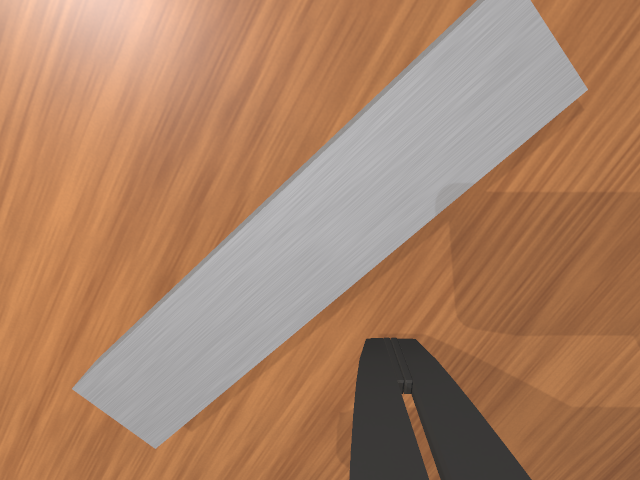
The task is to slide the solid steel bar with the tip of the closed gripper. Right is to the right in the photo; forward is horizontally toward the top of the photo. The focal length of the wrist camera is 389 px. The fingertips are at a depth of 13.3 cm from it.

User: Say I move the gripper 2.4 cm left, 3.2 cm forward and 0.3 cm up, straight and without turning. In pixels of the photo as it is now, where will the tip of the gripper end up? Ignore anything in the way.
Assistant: [318, 260]

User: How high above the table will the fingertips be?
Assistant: 1.2 cm

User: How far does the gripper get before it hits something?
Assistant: About 2.1 cm

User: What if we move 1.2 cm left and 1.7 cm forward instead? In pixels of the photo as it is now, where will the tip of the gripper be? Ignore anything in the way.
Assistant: [356, 297]
